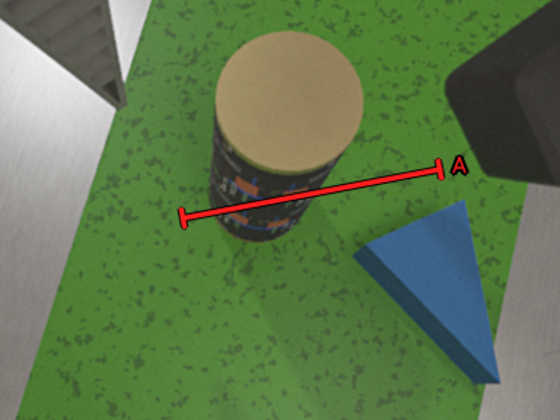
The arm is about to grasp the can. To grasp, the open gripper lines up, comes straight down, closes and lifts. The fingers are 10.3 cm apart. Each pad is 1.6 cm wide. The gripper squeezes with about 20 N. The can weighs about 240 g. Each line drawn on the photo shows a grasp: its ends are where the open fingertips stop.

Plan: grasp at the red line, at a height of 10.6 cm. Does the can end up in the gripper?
No
